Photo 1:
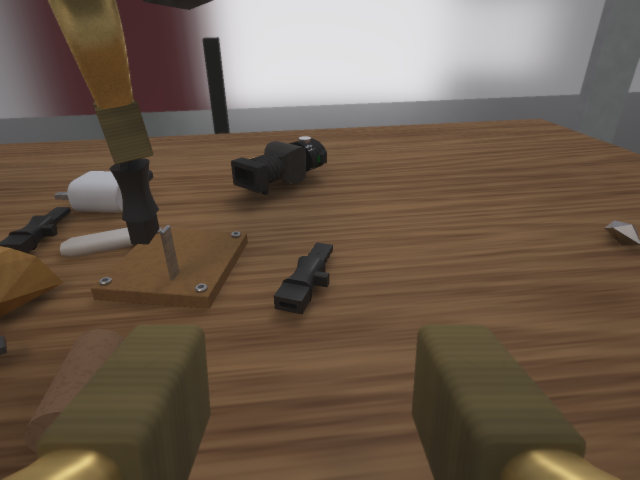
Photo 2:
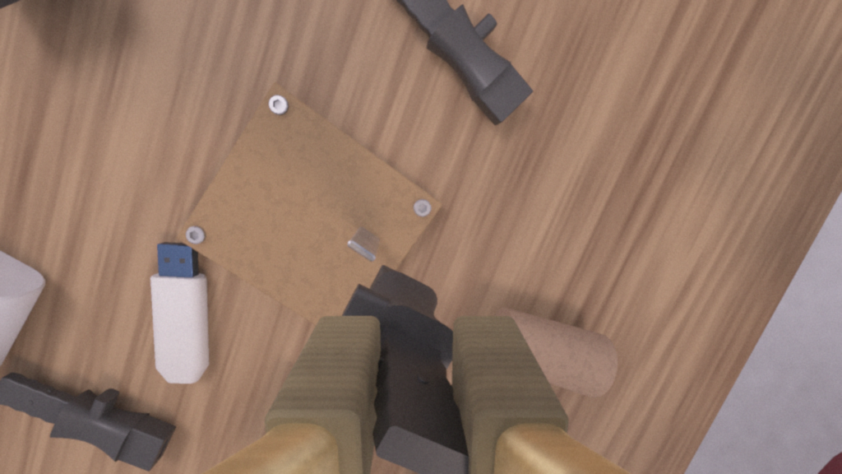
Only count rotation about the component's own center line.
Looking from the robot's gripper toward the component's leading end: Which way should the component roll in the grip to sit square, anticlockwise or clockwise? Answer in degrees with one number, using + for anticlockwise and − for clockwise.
29
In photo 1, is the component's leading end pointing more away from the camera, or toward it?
away
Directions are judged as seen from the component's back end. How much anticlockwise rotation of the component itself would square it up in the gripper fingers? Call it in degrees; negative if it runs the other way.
29
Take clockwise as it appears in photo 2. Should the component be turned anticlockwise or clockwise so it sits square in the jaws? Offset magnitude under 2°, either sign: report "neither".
anticlockwise
